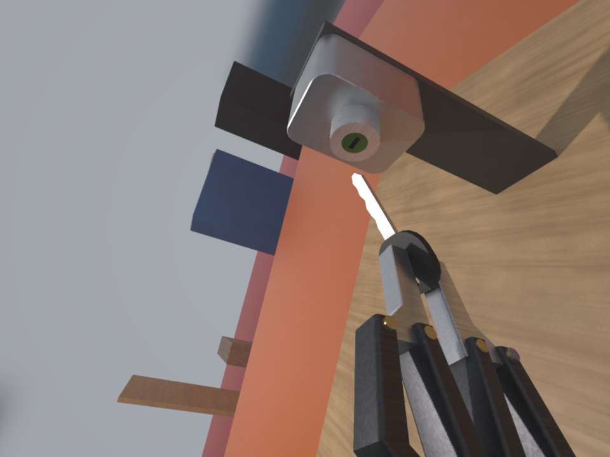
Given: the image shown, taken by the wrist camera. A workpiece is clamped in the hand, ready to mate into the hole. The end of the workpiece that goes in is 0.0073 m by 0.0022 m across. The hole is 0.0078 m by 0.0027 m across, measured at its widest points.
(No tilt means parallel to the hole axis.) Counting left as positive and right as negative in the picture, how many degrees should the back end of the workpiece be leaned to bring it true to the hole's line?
29°

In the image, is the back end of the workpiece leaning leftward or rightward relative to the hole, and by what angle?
Rightward, 29°

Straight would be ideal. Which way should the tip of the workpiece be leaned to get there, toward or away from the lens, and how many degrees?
Away from the lens, 19°

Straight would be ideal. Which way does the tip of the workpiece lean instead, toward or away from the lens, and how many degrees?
Toward the lens, 19°
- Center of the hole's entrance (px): (354, 143)
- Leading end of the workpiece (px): (354, 174)
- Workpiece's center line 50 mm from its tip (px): (410, 269)
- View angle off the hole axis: 41°
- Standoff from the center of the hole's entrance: 21 mm
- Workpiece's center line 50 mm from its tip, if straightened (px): (352, 270)
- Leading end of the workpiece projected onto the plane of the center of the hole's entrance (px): (355, 144)
